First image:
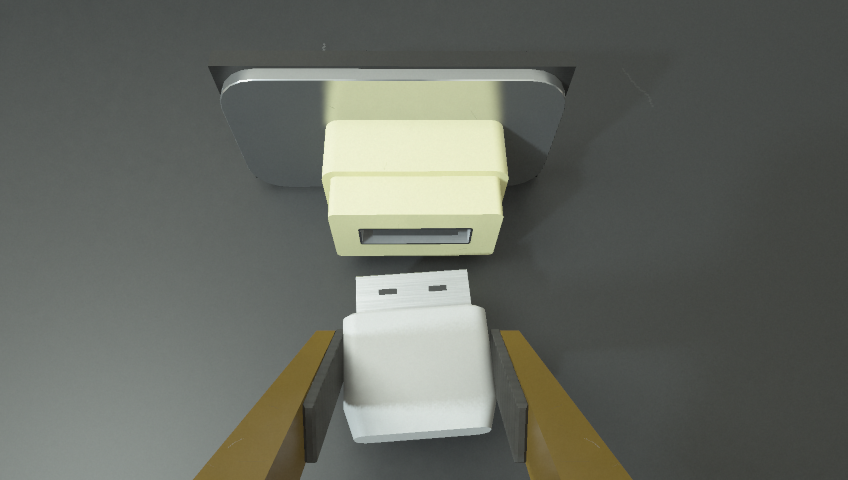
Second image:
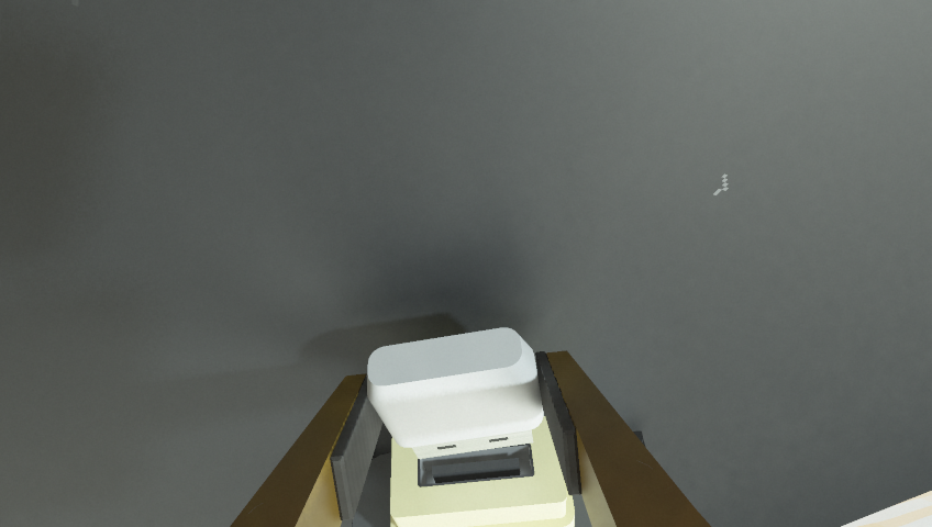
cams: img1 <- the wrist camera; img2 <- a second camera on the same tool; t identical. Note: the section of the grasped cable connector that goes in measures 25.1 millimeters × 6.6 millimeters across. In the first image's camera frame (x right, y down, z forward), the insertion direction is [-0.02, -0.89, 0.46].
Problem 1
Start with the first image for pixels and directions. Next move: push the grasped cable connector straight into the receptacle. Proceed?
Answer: Not yet. Swing the grasped cable connector's back end 3° left, pivoting on its leading end. Move the grasped cable connector 1.0 mm right and 2.0 mm closer to the camera. Then slide it straight in.
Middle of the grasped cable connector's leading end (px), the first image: (411, 278)
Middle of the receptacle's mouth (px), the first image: (415, 236)
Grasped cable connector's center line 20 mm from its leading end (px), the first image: (417, 363)
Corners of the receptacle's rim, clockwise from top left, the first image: (360, 229), (470, 229), (468, 242), (362, 243)
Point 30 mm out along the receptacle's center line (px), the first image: (417, 362)
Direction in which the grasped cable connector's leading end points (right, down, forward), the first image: [-0.07, -0.87, 0.49]
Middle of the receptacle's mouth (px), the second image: (475, 464)
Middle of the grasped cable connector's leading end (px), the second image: (474, 436)
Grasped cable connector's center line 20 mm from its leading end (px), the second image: (458, 394)
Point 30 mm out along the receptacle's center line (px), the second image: (459, 401)
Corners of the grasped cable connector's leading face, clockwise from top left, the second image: (417, 430), (529, 414), (533, 443), (418, 459)
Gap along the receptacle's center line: 10.0 mm
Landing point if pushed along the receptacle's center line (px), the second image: (478, 455)
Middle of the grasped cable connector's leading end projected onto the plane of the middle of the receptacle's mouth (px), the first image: (411, 240)
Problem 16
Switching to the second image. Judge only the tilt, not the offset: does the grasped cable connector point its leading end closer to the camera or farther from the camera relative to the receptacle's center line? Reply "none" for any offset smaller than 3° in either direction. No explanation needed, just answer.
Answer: none
